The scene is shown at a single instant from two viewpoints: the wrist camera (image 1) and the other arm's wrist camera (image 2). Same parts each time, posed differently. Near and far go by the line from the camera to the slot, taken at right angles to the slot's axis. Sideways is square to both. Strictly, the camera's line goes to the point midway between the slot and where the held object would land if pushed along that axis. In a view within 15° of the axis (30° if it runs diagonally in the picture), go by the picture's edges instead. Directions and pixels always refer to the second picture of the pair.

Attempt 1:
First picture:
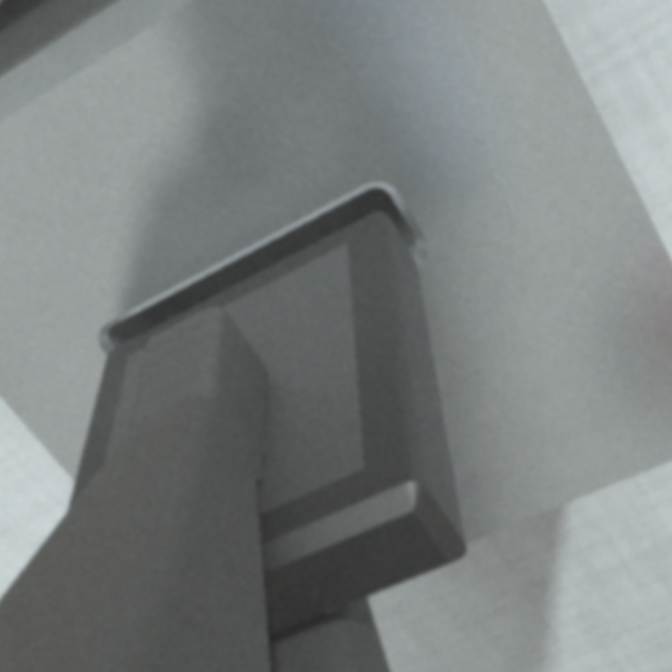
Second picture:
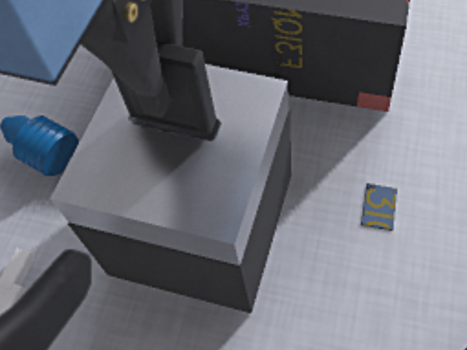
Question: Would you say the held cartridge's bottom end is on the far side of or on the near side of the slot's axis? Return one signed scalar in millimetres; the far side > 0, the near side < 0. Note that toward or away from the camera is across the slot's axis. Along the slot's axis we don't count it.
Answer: 0.0
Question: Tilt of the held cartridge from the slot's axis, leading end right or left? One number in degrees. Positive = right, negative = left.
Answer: 0.0
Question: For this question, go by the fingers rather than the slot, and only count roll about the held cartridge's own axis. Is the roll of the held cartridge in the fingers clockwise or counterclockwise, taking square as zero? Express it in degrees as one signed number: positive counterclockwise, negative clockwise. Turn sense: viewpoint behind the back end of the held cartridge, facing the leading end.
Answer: 0.0
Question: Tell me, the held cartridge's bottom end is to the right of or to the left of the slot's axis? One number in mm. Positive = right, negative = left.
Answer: 0.0
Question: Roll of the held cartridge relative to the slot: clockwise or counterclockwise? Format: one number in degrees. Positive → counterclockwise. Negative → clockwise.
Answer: 0.0
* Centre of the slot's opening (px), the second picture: [174, 121]
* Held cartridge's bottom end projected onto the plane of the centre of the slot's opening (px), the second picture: [174, 121]

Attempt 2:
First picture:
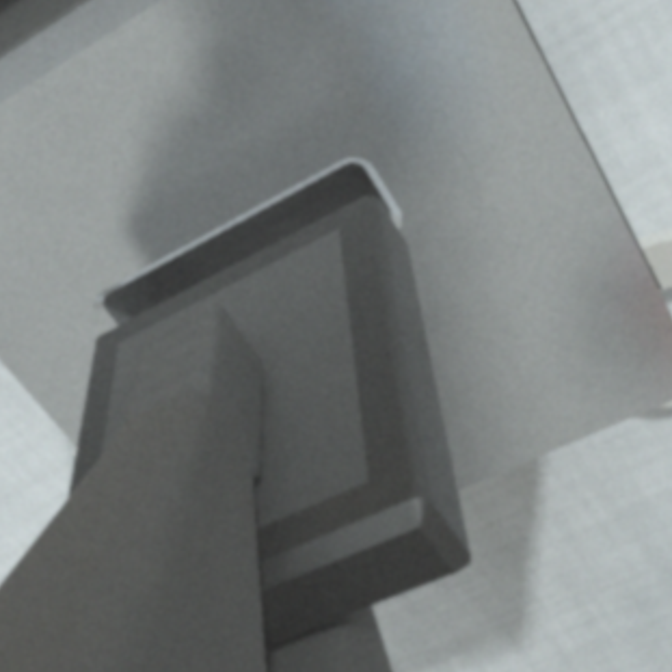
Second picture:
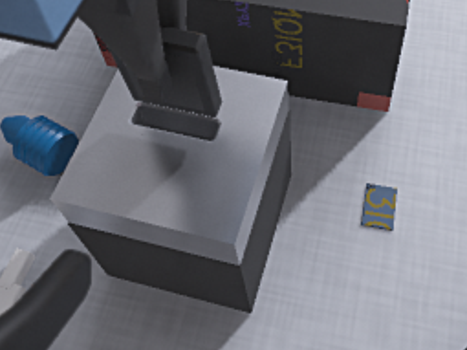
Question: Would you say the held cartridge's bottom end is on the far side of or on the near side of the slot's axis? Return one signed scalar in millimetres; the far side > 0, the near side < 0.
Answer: 0.8
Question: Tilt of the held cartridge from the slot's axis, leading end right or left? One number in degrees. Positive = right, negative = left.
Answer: 2.3
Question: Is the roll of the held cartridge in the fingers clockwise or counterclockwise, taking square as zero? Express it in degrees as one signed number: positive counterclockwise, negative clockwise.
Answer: 0.0
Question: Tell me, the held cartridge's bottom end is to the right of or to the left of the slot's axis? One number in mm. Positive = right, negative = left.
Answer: 3.8
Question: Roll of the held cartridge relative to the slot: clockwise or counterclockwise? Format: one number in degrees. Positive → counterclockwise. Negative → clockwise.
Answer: 0.0
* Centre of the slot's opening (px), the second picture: [174, 121]
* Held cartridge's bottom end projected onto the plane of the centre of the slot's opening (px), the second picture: [182, 117]

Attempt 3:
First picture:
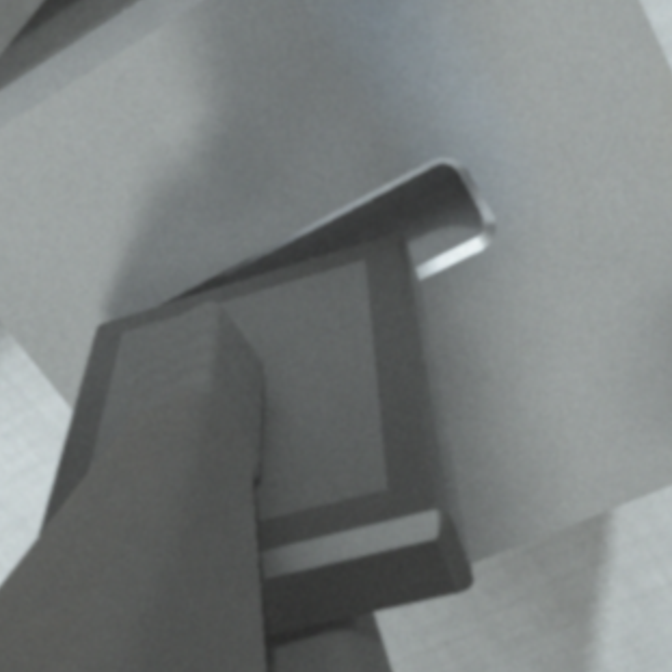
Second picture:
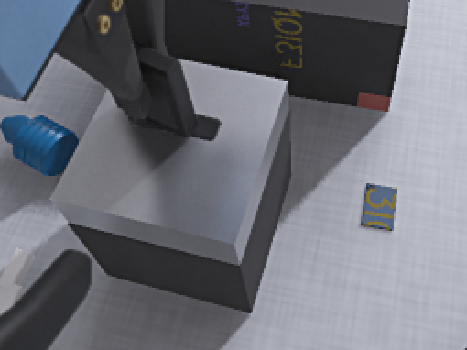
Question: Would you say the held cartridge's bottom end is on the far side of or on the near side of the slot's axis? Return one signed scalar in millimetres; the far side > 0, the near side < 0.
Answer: 4.9
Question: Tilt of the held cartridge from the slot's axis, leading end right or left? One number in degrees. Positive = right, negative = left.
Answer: 1.1
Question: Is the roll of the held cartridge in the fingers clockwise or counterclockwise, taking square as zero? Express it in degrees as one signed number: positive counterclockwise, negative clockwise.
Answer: -11.5
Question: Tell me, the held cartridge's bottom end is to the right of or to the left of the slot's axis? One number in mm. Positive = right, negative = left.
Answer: -5.7
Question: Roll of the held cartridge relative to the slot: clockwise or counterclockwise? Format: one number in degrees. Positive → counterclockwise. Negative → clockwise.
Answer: -11.5
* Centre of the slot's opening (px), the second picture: [174, 121]
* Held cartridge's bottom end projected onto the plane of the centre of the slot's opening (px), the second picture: [158, 116]

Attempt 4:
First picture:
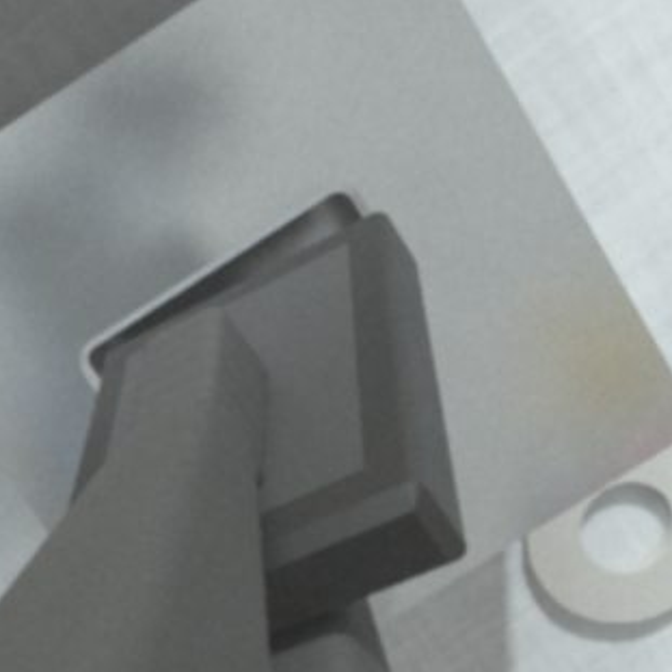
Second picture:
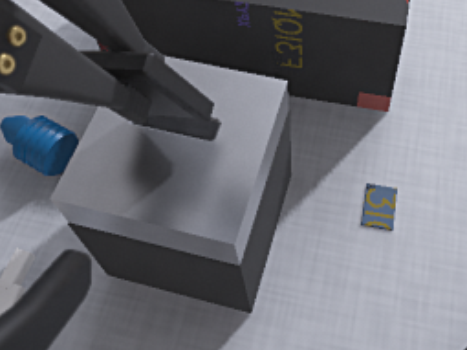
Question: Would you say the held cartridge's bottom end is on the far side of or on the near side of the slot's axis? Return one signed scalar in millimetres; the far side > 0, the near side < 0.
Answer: -1.2
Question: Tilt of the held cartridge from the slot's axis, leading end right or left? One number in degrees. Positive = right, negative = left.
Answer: 22.3
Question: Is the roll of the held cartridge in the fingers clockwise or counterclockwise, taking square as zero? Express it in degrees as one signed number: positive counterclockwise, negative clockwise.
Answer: 0.0
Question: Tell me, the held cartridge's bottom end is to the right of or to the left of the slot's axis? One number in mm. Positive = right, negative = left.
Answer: 1.9
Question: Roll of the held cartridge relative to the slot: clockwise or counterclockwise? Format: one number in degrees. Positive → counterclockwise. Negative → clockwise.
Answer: 0.0
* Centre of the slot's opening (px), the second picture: [174, 121]
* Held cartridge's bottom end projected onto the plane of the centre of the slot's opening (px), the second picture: [179, 122]
